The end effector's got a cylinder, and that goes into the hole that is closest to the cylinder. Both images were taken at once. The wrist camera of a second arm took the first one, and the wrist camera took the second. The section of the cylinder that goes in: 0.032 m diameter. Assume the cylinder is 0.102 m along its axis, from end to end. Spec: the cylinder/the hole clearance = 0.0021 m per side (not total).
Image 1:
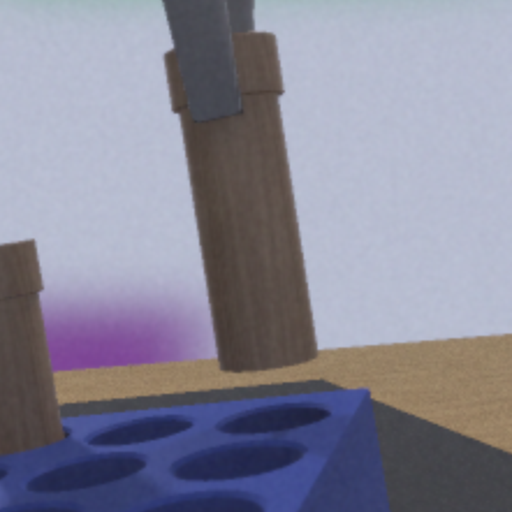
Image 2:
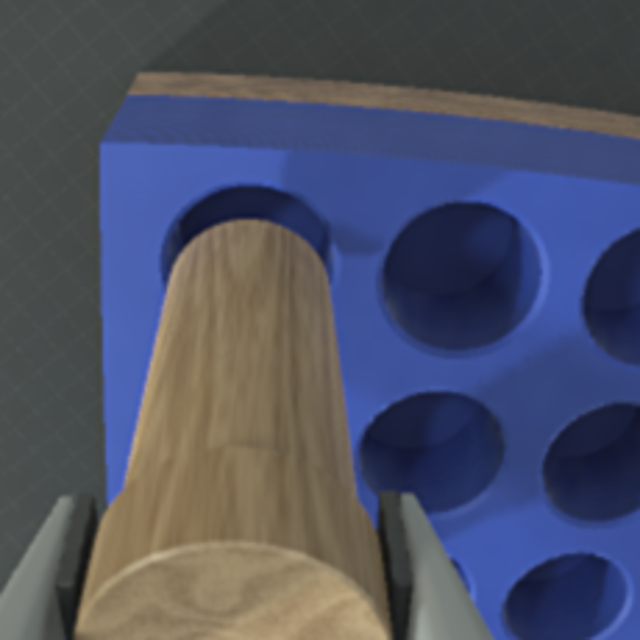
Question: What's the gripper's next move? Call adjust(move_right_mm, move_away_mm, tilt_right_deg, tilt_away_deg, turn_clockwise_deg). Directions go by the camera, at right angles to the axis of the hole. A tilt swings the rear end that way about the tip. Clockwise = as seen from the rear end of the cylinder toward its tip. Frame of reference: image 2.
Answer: adjust(0.1, 1.3, 0, 1, 0)
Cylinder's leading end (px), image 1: (268, 361)
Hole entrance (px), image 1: (274, 417)
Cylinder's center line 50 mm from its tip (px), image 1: (244, 207)
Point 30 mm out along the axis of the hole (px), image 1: (258, 326)
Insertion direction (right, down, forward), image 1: [0.17, 0.98, 0.04]
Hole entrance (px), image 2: (250, 266)
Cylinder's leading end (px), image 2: (249, 295)
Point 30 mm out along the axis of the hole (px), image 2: (248, 327)
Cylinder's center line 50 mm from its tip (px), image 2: (243, 426)
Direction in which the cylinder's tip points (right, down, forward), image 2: [0.02, -0.56, 0.83]
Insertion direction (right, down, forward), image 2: [0.01, -0.57, 0.82]
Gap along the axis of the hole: 18.2 mm
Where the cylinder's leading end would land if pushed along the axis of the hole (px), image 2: (250, 260)
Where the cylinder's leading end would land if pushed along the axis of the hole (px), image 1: (278, 417)
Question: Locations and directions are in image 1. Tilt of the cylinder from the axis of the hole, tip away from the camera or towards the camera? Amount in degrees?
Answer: Towards, 0.2°
